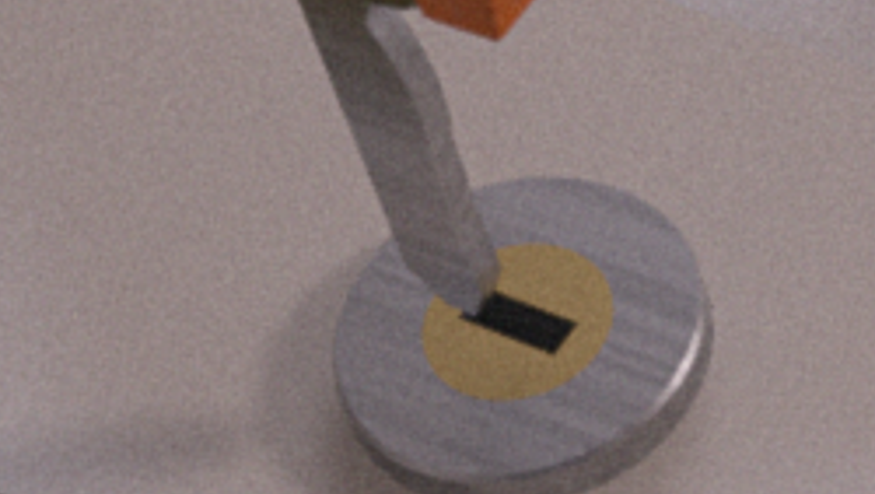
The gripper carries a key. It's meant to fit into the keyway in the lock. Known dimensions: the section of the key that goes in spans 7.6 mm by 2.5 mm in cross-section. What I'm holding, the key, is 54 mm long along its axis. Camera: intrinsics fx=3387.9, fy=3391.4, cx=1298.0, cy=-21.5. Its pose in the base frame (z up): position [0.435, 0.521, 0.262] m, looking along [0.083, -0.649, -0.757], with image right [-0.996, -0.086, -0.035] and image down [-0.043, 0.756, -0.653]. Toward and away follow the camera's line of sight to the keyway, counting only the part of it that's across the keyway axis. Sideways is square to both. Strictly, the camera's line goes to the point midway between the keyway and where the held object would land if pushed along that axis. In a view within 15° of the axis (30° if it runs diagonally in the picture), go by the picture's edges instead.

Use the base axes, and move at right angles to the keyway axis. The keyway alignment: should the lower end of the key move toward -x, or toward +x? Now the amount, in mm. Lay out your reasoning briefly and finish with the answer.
Move to the right ≈ 2.4 mm, along [-0.87, -0.49, 0.00]
Move further from the camera ≈ 2.0 mm, along [0.49, -0.87, 0.00]
x: 2.4 × -0.87 + 2.0 × 0.49 = -1.1 mm
Answer: -x, 1.1 mm
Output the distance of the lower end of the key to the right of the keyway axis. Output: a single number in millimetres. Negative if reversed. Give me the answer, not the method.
-2.4
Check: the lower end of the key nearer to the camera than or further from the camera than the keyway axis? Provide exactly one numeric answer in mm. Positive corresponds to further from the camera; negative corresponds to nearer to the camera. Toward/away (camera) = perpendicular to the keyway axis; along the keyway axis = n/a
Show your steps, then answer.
Bottom at (472, 297), keyway at (518, 320)
Gap along the axis ≈ 6.9 mm
Pushed straight in, it lands at (493, 354)
Its miss has a component of 22.6 px nearer to the camera
Scale that way ≈ 11.2 px/mm
Offset = 22.6 / 11.2 = 2.0 mm
Answer: -2.0
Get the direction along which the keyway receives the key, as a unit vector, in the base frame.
[0.00, 0.00, -1.00]
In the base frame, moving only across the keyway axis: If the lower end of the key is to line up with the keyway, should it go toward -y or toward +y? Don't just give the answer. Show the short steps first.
Move to the right ≈ 2.4 mm, along [-0.87, -0.49, 0.00]
Move further from the camera ≈ 2.0 mm, along [0.49, -0.87, 0.00]
y: 2.4 × -0.49 + 2.0 × -0.87 = -2.9 mm
Answer: -y
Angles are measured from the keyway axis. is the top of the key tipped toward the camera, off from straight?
no
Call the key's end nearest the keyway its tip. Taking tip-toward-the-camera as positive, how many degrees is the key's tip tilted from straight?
2 degrees
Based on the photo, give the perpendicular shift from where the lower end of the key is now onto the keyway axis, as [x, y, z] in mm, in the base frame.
[-1.1, -2.9, 0.0]
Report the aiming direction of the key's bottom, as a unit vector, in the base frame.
[-0.02, 0.03, -1.00]
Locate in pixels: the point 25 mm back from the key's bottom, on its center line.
(379, 58)
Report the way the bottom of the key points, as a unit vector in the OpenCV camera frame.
[0.06, 0.67, 0.74]
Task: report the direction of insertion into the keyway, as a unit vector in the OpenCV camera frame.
[0.03, 0.65, 0.76]
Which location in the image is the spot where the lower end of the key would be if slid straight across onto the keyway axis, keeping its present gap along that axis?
(497, 263)
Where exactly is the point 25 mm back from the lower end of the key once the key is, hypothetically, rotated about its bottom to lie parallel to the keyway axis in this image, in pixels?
(385, 67)
